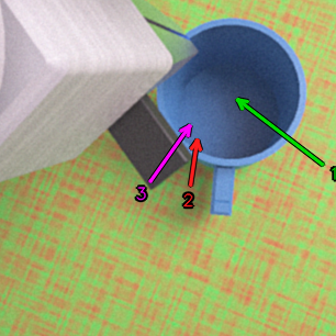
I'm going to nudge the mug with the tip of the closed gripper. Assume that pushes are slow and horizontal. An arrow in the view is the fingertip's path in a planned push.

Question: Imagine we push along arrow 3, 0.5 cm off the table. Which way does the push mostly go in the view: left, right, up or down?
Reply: up

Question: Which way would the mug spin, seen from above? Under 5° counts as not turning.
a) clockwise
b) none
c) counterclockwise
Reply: a
